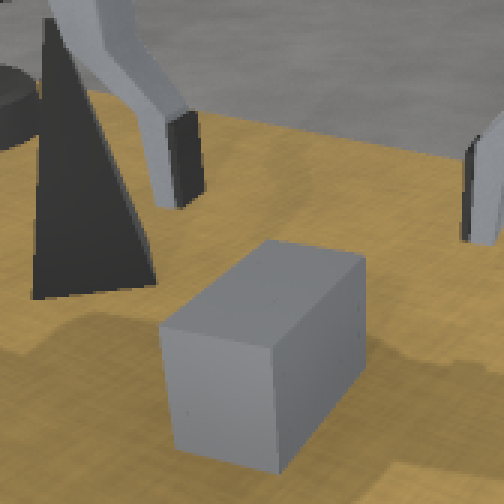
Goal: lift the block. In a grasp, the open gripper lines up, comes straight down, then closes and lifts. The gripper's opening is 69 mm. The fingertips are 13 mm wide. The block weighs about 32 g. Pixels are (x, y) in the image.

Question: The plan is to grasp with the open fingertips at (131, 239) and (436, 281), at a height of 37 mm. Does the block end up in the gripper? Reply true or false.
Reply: false
